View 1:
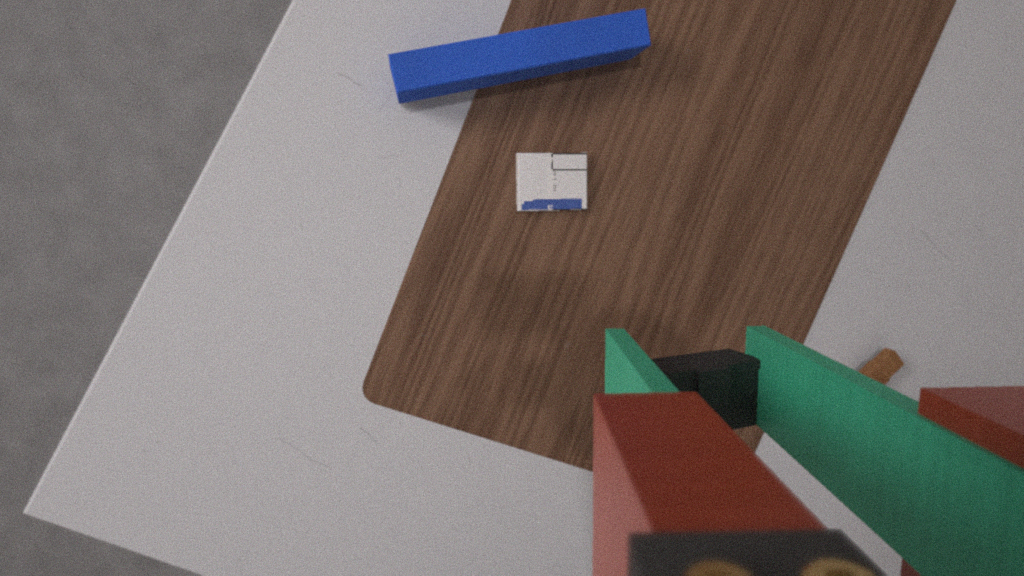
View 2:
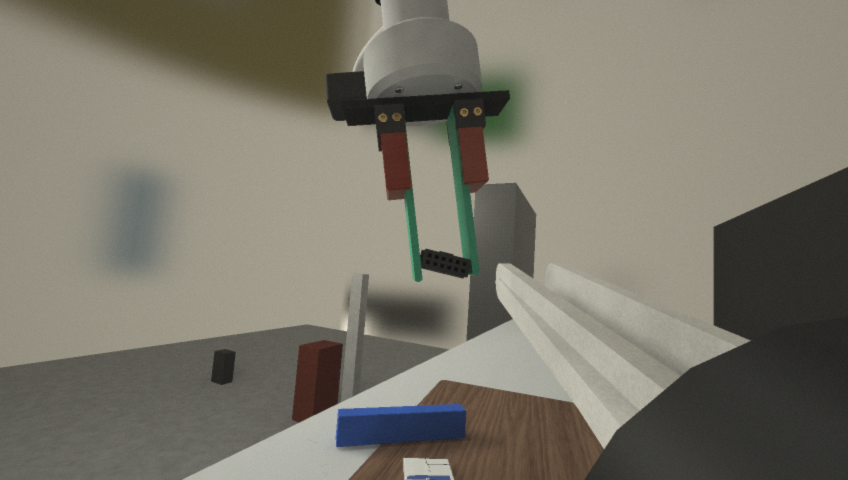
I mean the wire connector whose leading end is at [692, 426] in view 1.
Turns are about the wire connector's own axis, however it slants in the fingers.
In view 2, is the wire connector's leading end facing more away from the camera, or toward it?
toward
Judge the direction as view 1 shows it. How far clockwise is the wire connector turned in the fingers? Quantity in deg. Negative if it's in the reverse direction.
-20
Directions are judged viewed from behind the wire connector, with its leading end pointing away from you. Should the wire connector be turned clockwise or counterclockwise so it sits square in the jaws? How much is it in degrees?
clockwise, 20°
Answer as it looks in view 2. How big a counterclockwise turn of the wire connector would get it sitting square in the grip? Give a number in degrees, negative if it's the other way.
20
